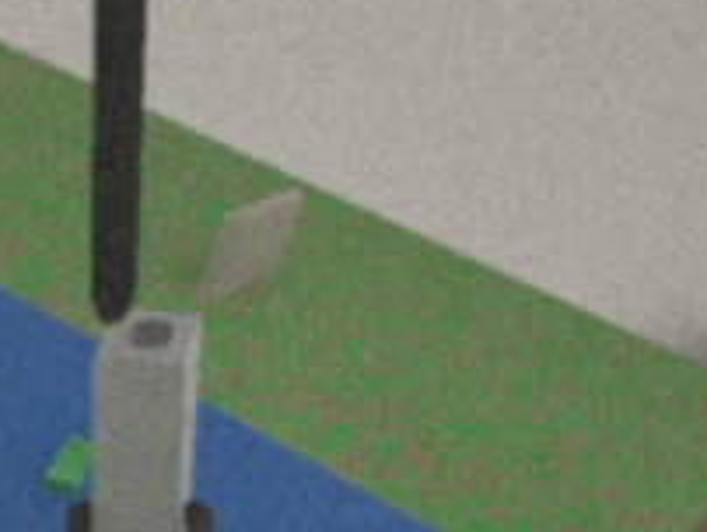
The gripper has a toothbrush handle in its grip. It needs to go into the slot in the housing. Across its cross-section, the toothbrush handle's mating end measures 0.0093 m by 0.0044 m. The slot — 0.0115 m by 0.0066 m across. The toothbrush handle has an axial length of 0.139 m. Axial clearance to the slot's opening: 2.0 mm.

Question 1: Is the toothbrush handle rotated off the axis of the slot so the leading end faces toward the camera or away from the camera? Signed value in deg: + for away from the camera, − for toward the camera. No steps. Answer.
-1
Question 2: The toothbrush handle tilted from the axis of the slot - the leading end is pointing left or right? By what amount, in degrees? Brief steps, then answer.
Leading end at (113, 318)
30 mm back along its center line: (118, 107)
If it were straight, that would be at (117, 108)
The difference has a component of 1.1 px right
At about 7.48 px/mm, that's 1.1 / 7.48 = 0.1 mm
Its back end leans asin(0.1 / 30) = 0° that way
Final answer: 0 degrees
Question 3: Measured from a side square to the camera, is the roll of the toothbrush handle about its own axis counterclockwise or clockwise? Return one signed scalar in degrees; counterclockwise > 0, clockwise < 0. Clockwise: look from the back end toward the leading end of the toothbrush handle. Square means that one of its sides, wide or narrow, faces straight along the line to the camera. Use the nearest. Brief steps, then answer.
Across its leading end, its midline runs from (106, 316) to (121, 320)
Square to the camera, that would run from (105, 317) to (122, 318)
So it's rolled about 31° clockwise
Final answer: -31
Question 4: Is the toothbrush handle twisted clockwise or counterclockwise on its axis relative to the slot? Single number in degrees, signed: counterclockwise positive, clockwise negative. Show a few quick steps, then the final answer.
Across its leading end, its midline runs from (106, 316) to (121, 320)
Matched to the slot, that would run from (105, 317) to (122, 318)
So it's rolled about 21° clockwise
Final answer: -21
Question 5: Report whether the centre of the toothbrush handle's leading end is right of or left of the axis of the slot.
left
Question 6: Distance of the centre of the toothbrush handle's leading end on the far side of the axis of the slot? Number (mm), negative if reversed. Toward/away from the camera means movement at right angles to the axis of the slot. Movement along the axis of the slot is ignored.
0.7
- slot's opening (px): (150, 333)
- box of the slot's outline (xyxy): [125, 318, 174, 348]
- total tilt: 1 degree
